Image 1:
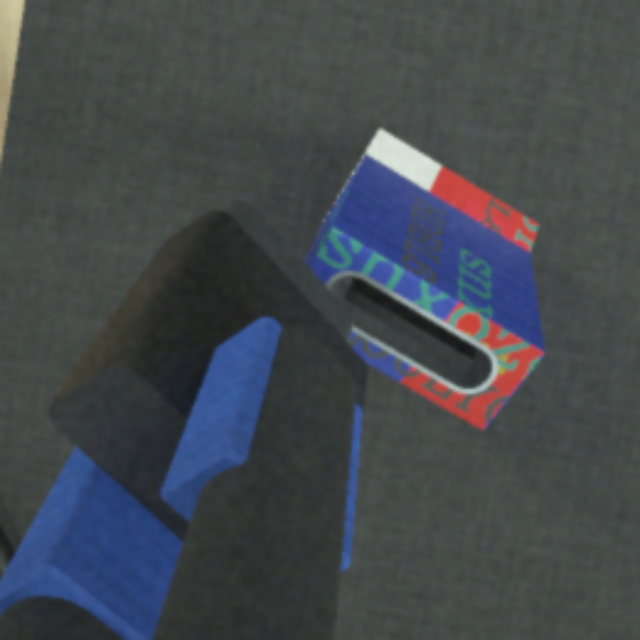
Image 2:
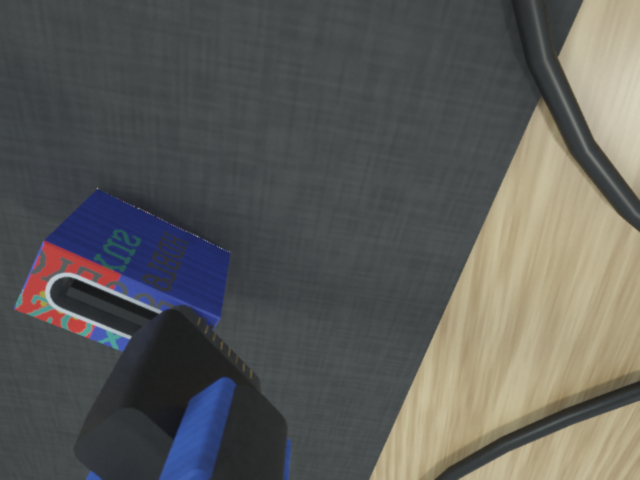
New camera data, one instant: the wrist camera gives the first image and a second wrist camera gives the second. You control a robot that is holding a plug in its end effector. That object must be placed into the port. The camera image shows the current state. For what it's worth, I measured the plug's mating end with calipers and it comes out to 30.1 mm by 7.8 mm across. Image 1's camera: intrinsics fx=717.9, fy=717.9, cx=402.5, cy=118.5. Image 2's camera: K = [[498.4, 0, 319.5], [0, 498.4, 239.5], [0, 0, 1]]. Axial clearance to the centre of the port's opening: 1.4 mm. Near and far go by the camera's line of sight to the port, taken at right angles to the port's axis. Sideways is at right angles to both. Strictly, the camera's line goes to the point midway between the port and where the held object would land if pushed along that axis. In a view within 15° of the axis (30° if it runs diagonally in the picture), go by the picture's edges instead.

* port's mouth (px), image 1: x=409, y=333
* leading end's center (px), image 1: x=285, y=271
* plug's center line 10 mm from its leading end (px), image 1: x=270, y=309
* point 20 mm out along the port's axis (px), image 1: x=396, y=413
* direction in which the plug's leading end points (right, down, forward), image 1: [0.08, -0.36, 0.93]
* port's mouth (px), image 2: x=119, y=314
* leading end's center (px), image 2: x=213, y=353
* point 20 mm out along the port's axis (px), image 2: x=91, y=370
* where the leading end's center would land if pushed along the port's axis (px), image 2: x=214, y=349
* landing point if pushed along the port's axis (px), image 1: x=288, y=267
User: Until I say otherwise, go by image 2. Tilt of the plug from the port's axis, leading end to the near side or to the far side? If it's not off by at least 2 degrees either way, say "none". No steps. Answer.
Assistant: far side
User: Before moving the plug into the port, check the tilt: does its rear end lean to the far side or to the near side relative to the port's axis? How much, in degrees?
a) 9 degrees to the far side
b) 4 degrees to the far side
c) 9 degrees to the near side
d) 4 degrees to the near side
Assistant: d
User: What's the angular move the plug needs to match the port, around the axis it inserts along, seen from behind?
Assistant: 22 degrees counterclockwise
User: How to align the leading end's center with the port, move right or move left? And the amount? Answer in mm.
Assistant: 22.8 mm left
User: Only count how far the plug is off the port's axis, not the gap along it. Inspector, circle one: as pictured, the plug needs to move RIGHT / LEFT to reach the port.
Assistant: Left
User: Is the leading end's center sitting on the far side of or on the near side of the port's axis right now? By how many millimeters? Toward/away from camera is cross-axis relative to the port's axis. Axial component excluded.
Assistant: 3.0 mm to the far side
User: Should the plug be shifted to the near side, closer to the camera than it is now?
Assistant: Yes
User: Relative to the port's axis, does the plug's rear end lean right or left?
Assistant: left
